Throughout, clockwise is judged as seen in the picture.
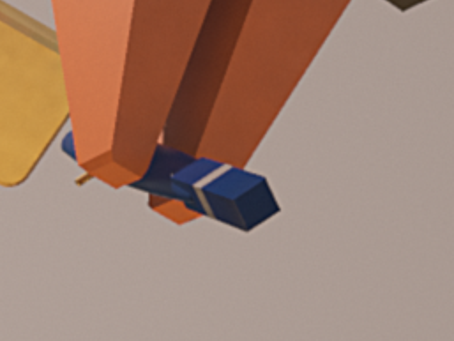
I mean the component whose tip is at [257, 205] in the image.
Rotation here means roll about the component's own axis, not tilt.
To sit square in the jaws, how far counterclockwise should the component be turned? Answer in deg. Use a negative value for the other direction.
30
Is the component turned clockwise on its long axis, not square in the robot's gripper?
yes
